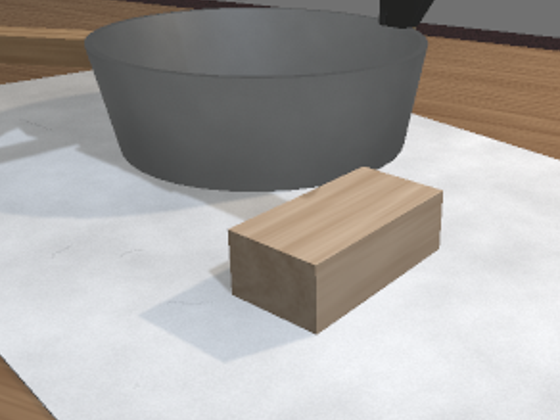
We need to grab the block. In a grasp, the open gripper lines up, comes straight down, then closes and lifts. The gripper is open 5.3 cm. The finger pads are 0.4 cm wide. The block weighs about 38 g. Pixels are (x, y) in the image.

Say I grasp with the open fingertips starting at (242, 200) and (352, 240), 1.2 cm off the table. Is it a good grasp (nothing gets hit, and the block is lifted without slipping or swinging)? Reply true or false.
false
